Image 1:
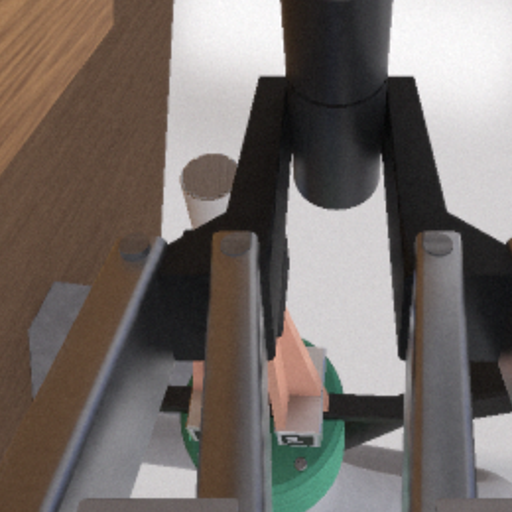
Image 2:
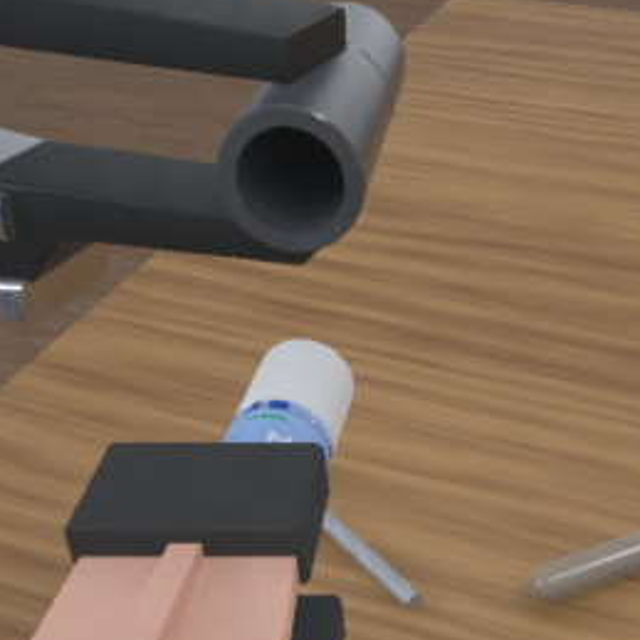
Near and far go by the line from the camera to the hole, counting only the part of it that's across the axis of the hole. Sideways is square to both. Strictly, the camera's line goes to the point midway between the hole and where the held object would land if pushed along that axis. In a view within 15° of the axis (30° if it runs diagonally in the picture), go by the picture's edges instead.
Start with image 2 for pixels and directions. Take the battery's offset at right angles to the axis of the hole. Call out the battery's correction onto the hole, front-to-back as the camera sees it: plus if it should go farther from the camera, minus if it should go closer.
-27.1 mm

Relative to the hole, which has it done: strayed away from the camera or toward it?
away

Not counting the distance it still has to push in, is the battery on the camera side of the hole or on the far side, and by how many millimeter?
On the far side, 27.1 mm.

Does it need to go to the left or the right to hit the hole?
left

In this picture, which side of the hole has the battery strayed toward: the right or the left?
It has strayed toward the right.

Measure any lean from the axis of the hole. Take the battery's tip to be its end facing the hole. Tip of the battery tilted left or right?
Right
